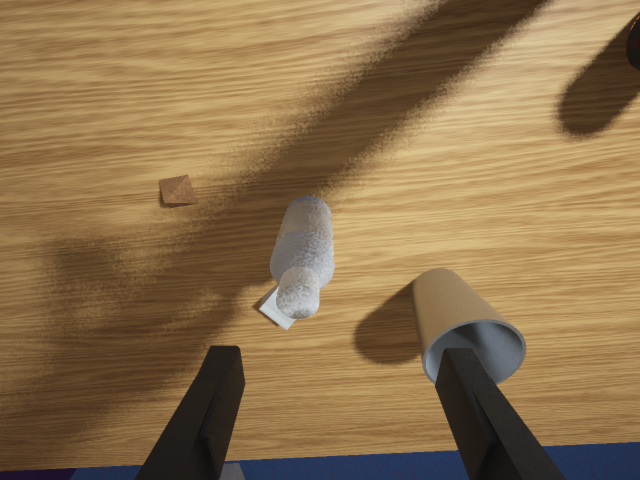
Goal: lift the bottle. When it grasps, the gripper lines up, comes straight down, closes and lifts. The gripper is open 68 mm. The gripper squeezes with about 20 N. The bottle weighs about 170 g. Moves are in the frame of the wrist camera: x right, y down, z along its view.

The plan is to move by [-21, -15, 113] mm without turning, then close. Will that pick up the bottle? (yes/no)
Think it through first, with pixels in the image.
Open fingertips: [253, 280] and [348, 281]
Their height above the table: 119 mm
Way in: clear.
The fingers overlap it by 25 mm from their tips.
Width at the pads: 28 mm
Once gripped, the pads press on it about 30° from head-on.
Weight: about 170 g
Center of mass: [305, 244], 0 mm horizontally from the middle of where it's gripped
The pads can hold that.
Answer: yes

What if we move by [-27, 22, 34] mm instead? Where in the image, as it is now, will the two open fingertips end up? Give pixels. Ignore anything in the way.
[203, 382] and [351, 384]

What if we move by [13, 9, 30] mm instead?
[289, 357] and [441, 359]

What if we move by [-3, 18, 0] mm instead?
[235, 418] and [430, 421]

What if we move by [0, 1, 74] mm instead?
[274, 316] and [389, 317]

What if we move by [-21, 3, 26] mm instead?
[209, 347] and [366, 348]

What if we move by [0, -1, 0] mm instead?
[243, 364] and [438, 366]

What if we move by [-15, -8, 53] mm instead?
[239, 309] and [369, 310]

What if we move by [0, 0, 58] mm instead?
[270, 321] and [396, 322]
